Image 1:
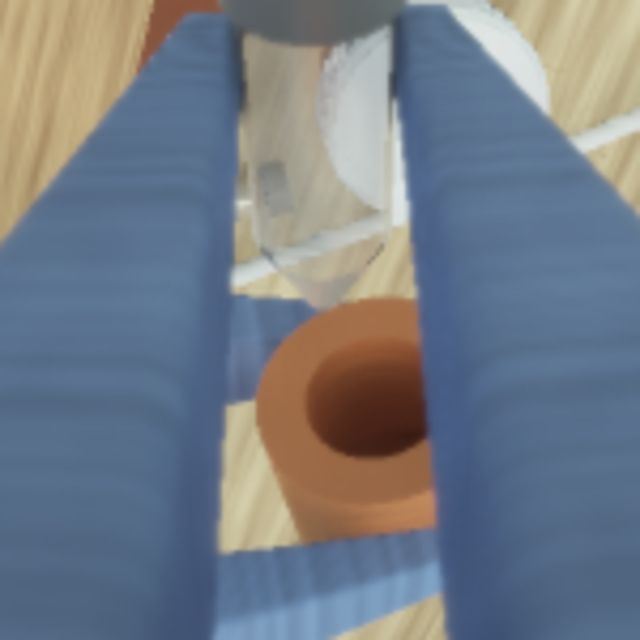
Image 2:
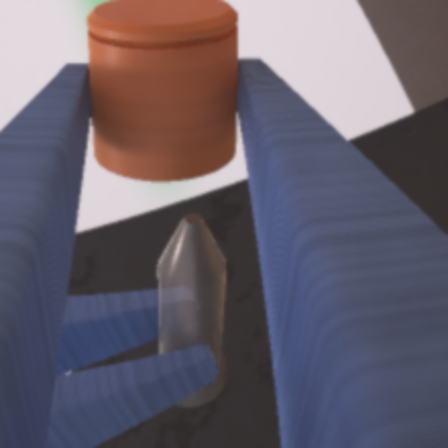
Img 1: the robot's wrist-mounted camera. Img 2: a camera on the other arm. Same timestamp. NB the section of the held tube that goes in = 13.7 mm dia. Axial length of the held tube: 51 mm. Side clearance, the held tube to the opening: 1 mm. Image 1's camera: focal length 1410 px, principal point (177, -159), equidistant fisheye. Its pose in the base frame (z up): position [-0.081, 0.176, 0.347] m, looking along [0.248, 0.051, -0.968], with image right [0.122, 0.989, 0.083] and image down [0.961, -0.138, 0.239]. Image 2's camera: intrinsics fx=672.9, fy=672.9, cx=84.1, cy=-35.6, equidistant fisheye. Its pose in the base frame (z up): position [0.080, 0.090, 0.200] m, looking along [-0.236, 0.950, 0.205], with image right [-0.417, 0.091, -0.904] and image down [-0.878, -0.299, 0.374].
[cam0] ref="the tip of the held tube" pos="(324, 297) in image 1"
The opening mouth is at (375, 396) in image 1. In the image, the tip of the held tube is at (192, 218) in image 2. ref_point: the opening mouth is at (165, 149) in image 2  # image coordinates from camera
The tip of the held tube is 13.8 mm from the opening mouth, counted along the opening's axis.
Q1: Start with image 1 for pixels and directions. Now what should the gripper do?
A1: Swing the held tube's rear end 8 deg left, pivoting on its tip. Move the held tube 2.7 mm right and 5.2 mm to the near side. Then slide it straight in.
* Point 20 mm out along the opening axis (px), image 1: (351, 296)
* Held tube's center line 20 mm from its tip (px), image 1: (320, 170)
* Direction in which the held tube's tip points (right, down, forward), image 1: [0.09, 0.82, 0.57]
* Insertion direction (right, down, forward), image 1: [0.22, 0.78, 0.58]
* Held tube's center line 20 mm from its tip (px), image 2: (191, 291)
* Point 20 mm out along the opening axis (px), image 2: (165, 238)
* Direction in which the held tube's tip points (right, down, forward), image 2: [-0.08, -0.95, -0.29]
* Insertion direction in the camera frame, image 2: [-0.05, -0.99, -0.16]
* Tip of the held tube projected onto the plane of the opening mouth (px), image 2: (193, 154)
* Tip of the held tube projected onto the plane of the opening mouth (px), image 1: (342, 364)
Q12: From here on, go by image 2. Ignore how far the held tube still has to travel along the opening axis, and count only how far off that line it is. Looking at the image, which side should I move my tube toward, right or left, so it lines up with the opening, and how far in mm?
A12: Left, 5.2 mm
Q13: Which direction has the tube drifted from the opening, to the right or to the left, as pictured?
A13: It has drifted to the right.
